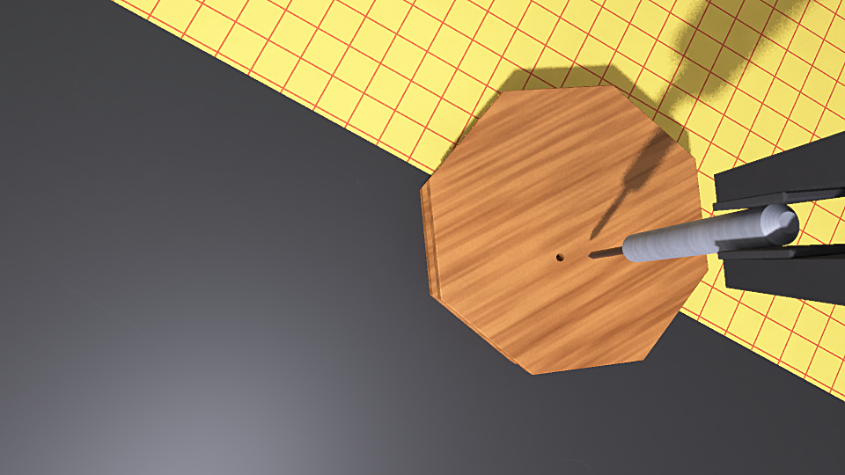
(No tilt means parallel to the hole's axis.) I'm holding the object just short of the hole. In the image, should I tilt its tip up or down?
Up
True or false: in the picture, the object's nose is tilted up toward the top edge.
False
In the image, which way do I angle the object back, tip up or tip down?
Tip up
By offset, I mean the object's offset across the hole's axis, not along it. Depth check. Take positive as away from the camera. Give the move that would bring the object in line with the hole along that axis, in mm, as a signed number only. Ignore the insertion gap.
-5.9
